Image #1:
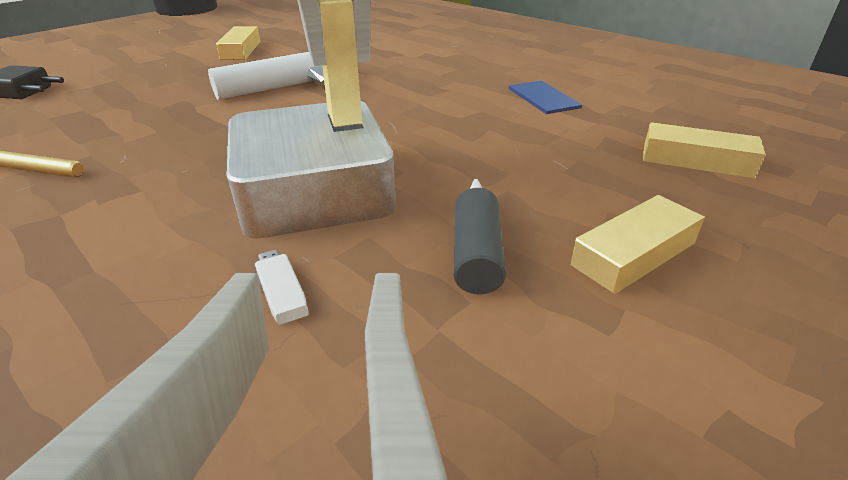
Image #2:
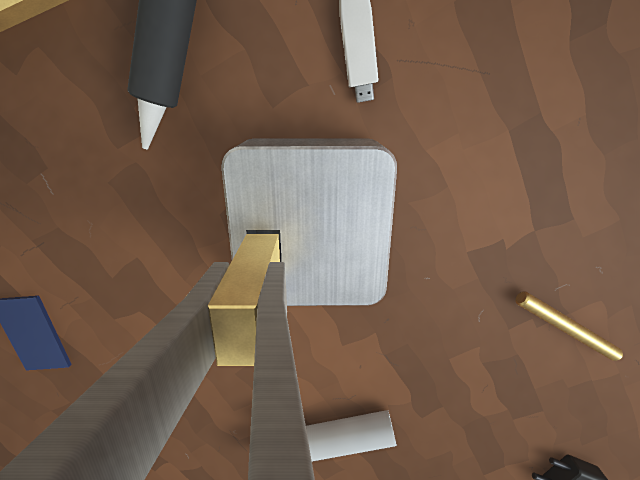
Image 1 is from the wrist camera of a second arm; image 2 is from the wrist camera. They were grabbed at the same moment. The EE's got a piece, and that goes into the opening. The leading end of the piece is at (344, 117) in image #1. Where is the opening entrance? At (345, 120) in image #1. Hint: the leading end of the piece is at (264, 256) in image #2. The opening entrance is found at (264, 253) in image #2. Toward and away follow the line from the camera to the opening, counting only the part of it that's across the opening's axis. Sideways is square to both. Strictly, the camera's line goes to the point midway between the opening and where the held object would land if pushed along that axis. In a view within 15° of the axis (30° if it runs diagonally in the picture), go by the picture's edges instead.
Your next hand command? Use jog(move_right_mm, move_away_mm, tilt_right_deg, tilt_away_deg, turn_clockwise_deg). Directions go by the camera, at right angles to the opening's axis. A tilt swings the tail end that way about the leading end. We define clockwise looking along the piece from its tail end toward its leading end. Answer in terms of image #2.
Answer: jog(-0.1, -0.4, 0, 0, 0)
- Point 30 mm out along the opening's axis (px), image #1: (338, 61)
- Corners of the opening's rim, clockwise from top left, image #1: (327, 114), (355, 110), (364, 128), (333, 132)
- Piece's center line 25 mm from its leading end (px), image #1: (339, 68)
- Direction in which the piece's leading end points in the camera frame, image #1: [0.00, 0.80, 0.59]
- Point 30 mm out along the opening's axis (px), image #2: (253, 287)
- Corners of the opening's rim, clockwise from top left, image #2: (246, 230), (280, 230), (282, 276), (250, 276)
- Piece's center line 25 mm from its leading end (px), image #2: (254, 284)
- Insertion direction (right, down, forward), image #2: [-0.01, -0.39, 0.92]
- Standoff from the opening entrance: 2 mm
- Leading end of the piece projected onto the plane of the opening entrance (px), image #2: (264, 254)
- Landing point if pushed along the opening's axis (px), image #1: (345, 120)
